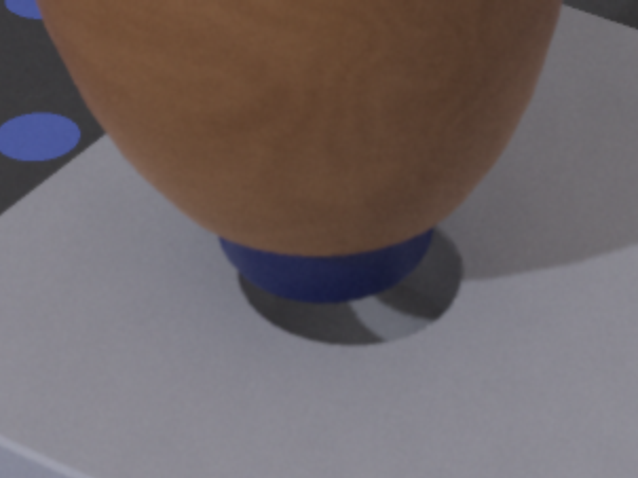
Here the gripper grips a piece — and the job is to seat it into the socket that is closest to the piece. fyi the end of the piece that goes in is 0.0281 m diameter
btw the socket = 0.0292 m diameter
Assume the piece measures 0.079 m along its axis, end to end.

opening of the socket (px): (352, 268)
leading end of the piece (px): (327, 234)
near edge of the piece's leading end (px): (329, 303)
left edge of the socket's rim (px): (240, 268)
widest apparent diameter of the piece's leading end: 202 px
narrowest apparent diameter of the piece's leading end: 131 px
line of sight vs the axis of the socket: 50°
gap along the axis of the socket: 3 mm
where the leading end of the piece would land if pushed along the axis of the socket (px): (328, 252)

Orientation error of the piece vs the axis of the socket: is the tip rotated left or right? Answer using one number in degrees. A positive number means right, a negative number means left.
1

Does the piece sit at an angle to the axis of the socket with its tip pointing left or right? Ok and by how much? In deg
right, 1°

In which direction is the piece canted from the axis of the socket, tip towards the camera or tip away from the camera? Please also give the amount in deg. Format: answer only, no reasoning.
away, 2°

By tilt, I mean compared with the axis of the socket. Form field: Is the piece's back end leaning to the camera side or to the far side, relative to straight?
The back end leans 2° to the camera side.

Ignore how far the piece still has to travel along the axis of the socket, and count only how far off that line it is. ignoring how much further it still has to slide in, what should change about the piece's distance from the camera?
make it closer

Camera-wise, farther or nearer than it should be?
Farther
